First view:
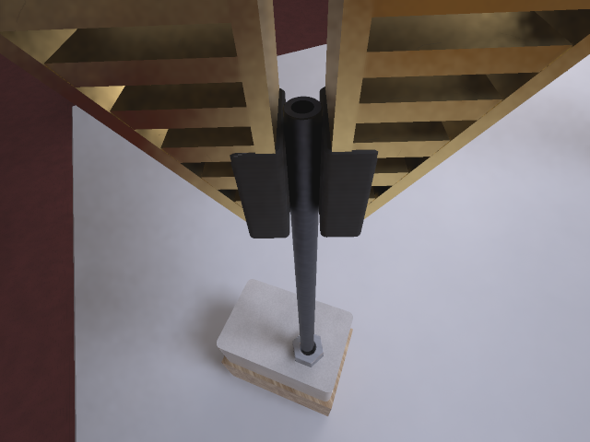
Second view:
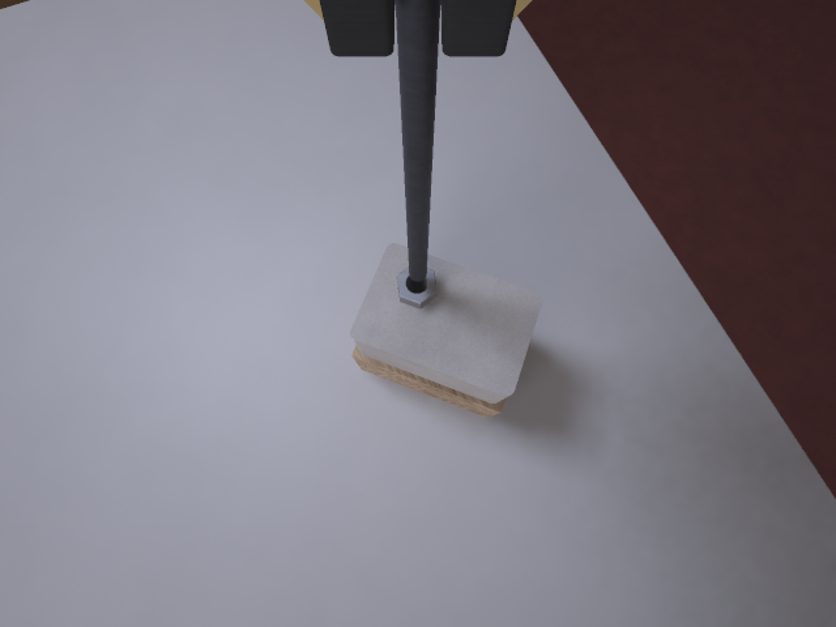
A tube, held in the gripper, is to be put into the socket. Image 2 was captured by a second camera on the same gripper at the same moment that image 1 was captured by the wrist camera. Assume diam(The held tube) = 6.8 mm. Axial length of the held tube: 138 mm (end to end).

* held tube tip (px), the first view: [307, 344]
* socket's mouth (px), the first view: [307, 346]
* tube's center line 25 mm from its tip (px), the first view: [306, 328]
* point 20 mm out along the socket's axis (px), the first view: [307, 334]
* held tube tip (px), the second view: [417, 273]
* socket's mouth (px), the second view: [417, 283]
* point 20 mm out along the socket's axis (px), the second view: [416, 263]
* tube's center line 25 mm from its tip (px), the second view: [417, 245]
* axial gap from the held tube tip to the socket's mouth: 7.5 mm
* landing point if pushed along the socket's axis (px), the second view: [417, 280]
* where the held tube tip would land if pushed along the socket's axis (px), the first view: [307, 348]

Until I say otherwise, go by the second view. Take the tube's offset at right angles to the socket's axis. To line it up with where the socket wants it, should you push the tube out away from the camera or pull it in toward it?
Pull in

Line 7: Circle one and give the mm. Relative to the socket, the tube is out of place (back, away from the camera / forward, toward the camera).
Back, away from the camera, 1.1 mm
